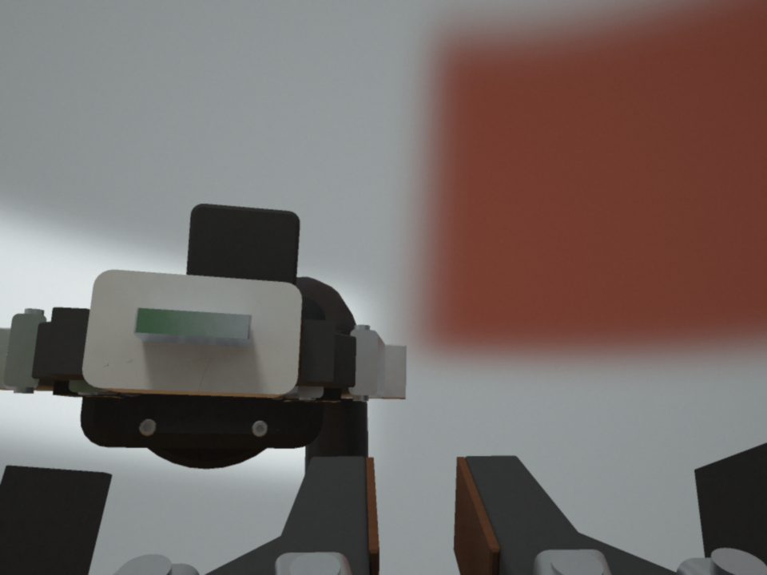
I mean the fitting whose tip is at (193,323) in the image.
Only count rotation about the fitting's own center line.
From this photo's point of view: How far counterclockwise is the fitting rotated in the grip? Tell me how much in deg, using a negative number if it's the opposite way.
-0.7

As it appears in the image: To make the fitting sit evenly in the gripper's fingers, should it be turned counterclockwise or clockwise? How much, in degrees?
counterclockwise, 0.7 degrees

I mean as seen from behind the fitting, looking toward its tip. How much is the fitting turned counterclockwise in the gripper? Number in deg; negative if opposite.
0.7

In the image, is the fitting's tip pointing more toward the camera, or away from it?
toward
